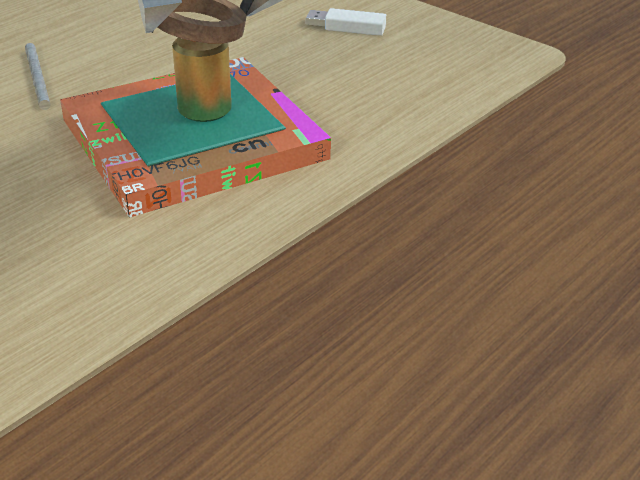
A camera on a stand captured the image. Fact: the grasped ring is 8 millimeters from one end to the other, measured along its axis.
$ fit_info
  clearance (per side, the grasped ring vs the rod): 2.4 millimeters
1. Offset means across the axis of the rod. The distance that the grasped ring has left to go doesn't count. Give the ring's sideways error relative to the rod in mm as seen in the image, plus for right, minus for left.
-1.0 mm
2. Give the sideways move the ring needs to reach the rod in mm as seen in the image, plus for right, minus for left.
+1.0 mm
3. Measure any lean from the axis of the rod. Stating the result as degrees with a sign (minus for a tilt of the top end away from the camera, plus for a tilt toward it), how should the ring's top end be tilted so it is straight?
+3.6°
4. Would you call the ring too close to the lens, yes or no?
No
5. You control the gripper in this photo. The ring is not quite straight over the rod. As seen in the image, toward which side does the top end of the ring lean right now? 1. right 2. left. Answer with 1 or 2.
1
